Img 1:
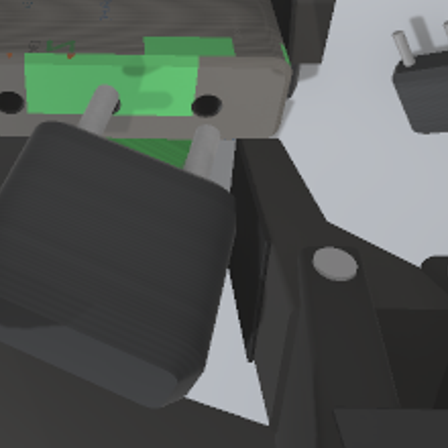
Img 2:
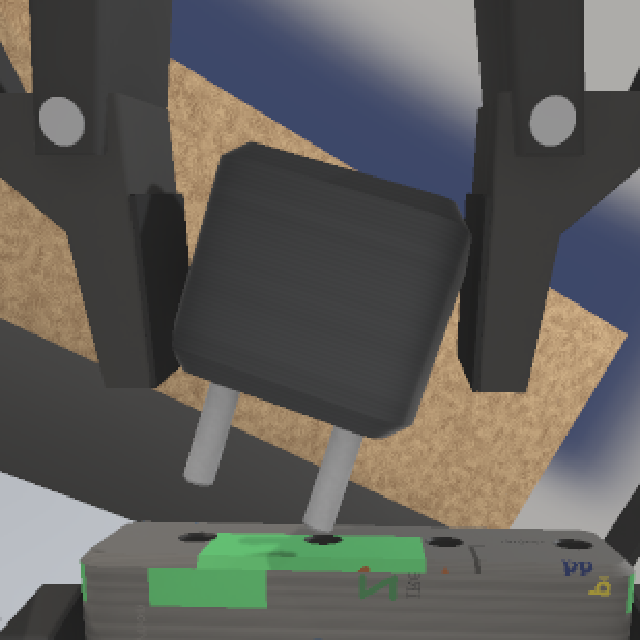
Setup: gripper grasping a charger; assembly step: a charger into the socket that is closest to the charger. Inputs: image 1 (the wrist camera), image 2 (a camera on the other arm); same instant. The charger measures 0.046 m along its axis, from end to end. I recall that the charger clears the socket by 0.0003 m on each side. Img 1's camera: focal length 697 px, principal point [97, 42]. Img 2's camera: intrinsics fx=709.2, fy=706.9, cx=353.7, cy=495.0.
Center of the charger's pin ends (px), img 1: [158, 111]
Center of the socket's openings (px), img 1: [156, 105]
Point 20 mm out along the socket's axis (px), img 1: [161, 188]
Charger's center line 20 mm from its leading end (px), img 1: [124, 197]
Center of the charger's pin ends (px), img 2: [255, 505]
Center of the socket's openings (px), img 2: [260, 538]
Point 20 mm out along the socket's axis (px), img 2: [257, 405]
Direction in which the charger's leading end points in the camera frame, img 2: [-0.31, 0.93, 0.18]
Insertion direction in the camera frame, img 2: [-0.01, 0.98, 0.20]
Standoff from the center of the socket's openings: 6 mm
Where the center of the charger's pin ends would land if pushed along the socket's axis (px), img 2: [256, 545]
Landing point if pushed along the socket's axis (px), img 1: [156, 89]
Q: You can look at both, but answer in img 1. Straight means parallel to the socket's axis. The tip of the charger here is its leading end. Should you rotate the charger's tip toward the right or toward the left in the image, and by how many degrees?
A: Toward the left, 18°
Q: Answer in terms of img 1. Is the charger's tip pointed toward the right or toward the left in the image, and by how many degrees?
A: Toward the right, 18°
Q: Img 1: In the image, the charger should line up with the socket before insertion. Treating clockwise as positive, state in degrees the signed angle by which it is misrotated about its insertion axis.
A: +12°
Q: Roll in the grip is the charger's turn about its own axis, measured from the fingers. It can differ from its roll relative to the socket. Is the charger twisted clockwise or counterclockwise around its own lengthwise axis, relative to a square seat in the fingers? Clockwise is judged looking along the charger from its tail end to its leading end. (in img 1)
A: Clockwise
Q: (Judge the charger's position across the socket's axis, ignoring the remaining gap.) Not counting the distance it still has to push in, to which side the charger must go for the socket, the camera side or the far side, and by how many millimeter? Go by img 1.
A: To the far side, 4 mm.
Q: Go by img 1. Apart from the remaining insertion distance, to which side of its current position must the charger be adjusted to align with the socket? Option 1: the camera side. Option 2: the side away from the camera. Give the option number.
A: 2
